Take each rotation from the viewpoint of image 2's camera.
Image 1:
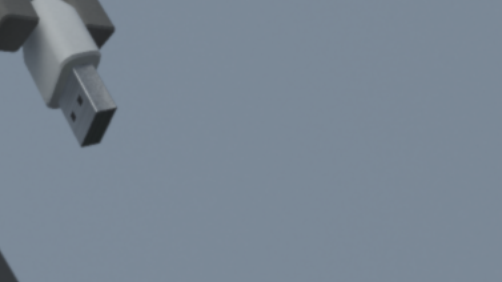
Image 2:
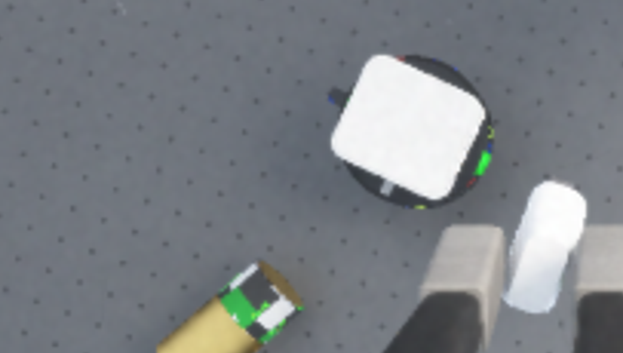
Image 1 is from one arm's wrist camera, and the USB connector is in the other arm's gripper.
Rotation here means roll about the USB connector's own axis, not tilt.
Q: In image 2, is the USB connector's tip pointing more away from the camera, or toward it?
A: Away
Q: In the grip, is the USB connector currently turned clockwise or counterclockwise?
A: Clockwise
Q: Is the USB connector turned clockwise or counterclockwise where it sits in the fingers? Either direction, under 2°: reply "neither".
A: Clockwise
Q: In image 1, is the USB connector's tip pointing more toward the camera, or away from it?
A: Toward
